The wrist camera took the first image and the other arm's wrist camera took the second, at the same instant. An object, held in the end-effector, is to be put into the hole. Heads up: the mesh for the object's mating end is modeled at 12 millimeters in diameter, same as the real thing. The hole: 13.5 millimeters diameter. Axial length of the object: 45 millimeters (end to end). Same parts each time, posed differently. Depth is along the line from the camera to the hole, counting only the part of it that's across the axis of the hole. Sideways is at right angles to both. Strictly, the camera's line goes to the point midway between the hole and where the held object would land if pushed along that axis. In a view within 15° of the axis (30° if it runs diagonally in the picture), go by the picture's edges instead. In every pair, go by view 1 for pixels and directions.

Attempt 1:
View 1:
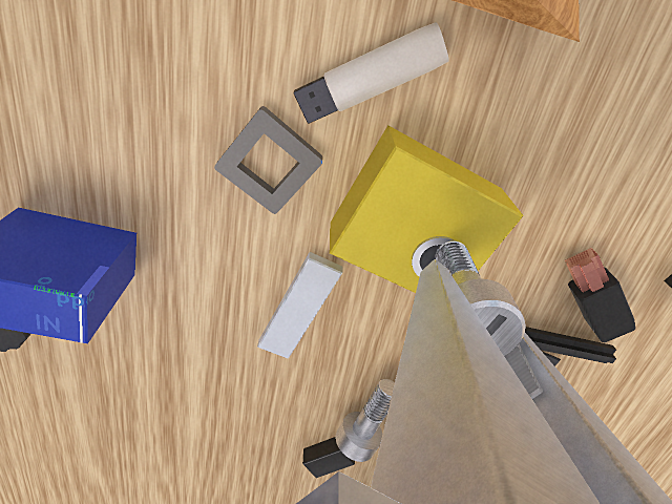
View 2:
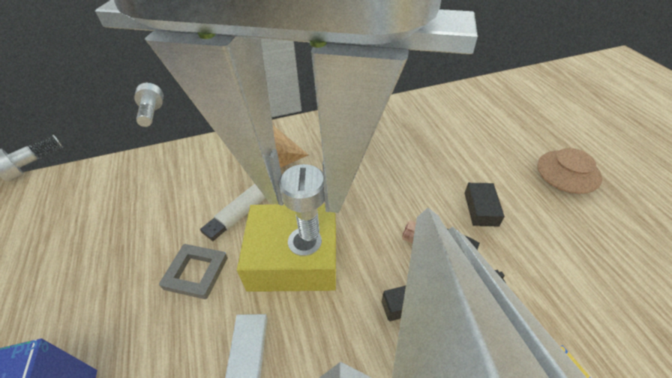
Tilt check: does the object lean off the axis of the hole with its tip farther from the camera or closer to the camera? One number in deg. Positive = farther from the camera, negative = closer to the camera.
0
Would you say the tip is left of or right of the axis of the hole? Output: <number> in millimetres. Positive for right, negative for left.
5
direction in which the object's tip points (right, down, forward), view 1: [0.00, -0.51, 0.86]

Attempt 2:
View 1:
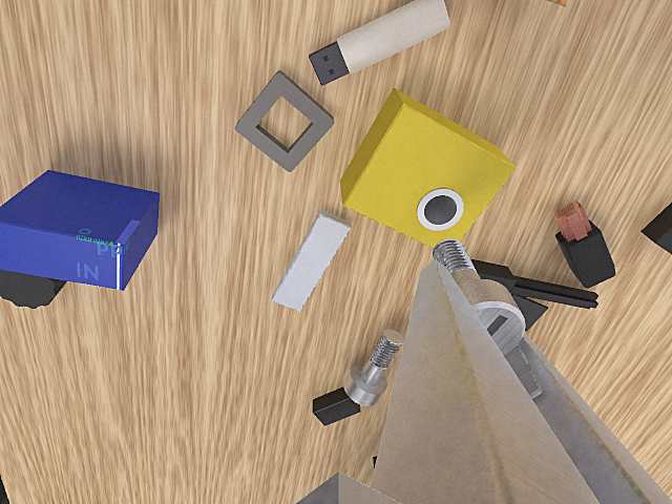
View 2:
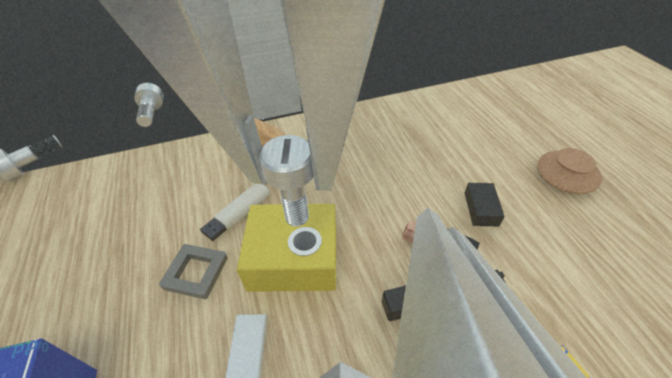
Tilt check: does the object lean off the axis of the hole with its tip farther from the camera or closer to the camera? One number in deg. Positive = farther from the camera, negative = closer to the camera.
0
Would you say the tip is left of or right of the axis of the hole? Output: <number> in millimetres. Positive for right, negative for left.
-4
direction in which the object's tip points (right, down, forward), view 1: [-0.04, -0.53, 0.85]

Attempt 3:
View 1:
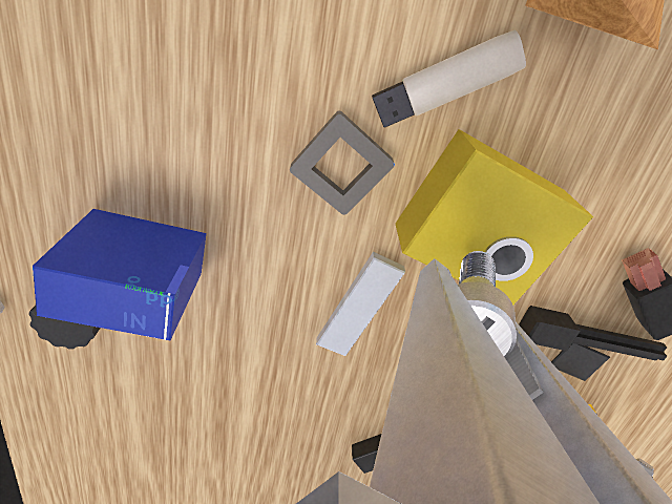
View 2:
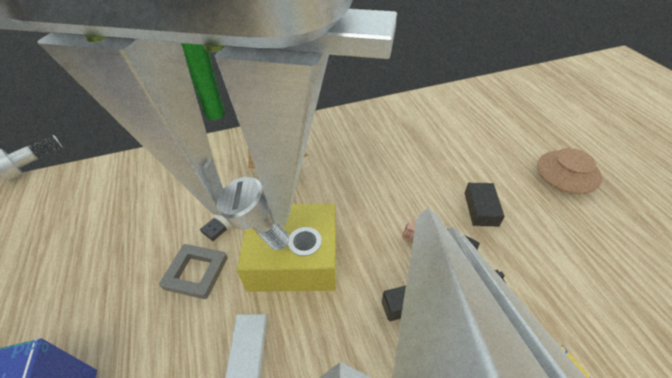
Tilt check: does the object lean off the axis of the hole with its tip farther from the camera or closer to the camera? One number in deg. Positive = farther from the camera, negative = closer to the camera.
12
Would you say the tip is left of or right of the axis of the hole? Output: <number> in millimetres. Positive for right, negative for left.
-10
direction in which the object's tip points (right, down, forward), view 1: [0.29, -0.43, 0.85]
